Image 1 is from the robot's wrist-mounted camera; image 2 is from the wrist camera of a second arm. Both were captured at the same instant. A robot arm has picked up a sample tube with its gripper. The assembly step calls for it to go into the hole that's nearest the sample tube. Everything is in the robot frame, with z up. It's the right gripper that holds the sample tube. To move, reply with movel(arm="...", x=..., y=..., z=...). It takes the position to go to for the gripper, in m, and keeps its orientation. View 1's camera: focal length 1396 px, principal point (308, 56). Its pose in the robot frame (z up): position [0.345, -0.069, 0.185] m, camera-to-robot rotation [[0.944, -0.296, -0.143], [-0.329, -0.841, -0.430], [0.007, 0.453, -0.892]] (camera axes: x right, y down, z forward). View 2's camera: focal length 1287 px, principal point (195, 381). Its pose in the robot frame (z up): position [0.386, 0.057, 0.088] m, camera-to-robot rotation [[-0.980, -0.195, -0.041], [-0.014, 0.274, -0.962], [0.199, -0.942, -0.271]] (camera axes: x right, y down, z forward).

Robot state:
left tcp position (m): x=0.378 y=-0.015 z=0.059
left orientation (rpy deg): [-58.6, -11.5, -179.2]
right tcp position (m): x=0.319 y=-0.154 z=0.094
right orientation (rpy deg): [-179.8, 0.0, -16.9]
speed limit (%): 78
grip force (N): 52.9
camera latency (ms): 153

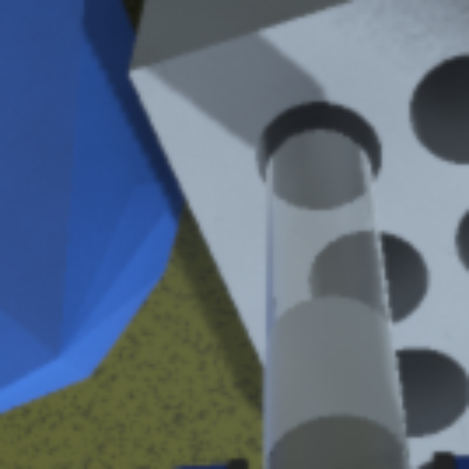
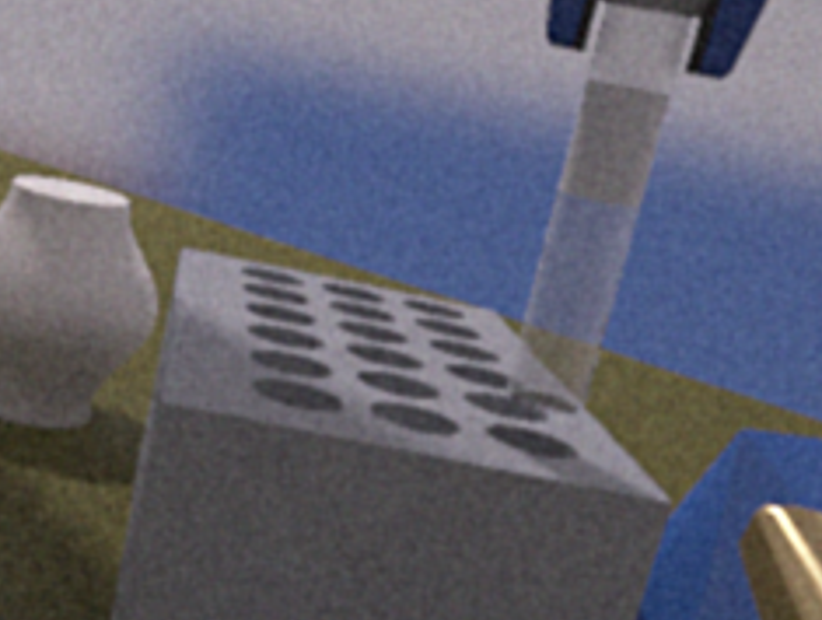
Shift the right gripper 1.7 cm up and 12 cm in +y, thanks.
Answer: movel(arm="right", x=0.319, y=-0.034, z=0.111)
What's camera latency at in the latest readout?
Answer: 153 ms
